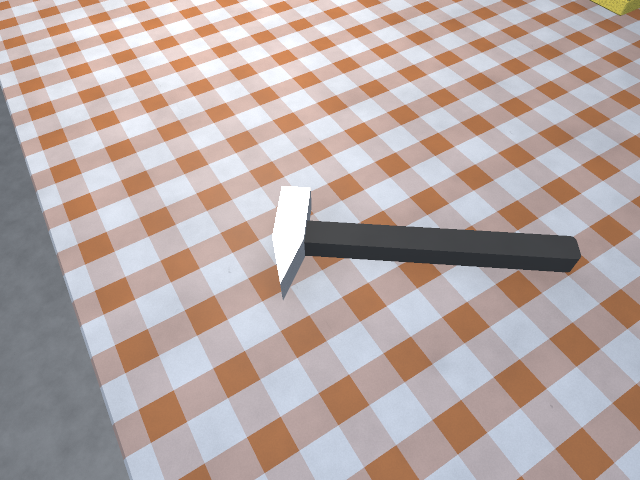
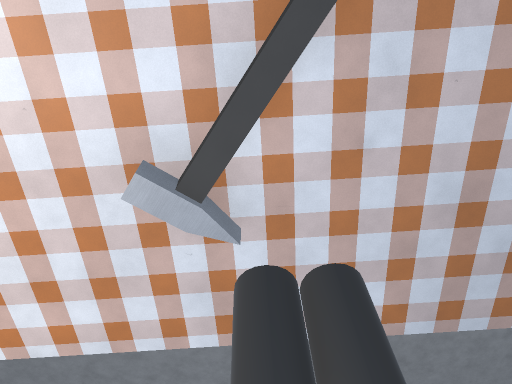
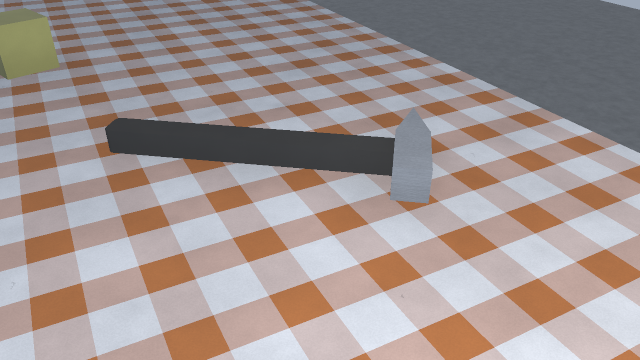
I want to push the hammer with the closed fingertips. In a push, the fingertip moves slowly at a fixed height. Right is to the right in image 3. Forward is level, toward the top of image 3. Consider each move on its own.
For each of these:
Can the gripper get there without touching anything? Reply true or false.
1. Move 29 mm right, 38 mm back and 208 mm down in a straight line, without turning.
false
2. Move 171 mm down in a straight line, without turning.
true
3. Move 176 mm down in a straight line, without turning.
true
